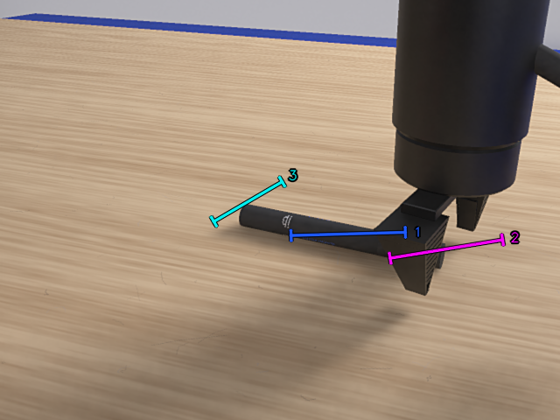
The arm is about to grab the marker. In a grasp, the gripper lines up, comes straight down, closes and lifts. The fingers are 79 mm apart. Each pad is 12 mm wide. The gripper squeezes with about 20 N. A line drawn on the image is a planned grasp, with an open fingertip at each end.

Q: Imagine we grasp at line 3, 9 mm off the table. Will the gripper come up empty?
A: Yes.
